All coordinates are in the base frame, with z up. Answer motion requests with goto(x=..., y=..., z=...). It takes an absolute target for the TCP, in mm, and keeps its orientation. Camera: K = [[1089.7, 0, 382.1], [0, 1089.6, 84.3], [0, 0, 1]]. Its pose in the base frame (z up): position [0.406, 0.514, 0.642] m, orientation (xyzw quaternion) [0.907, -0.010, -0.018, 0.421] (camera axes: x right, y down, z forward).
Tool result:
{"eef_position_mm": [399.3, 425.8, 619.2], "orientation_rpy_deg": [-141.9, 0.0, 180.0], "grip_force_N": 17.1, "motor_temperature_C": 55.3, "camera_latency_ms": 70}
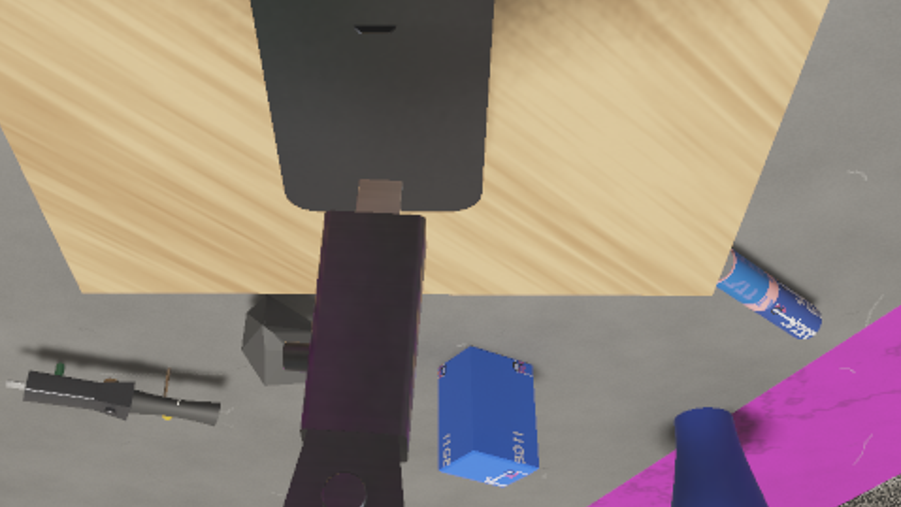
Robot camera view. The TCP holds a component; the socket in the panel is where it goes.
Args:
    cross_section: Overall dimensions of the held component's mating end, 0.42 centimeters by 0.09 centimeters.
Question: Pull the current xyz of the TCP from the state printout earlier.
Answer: [399.3, 425.8, 619.2]
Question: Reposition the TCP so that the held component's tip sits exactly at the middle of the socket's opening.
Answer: goto(x=398.1, y=426.2, z=599.1)
